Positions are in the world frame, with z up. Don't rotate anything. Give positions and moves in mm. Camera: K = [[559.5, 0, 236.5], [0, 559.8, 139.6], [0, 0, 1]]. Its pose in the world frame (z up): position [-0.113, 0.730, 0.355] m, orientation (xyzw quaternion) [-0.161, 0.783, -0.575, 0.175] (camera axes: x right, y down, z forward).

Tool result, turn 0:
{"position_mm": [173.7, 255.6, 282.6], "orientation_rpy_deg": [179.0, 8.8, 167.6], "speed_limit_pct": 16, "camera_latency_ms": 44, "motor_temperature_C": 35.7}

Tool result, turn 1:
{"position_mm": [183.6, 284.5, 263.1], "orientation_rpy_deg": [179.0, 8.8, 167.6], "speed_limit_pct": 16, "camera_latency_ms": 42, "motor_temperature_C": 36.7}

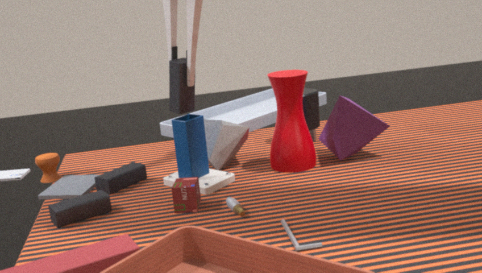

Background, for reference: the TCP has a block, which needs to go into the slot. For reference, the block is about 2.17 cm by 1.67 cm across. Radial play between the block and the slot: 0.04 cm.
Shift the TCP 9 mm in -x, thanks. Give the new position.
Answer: [174.6, 284.5, 263.1]
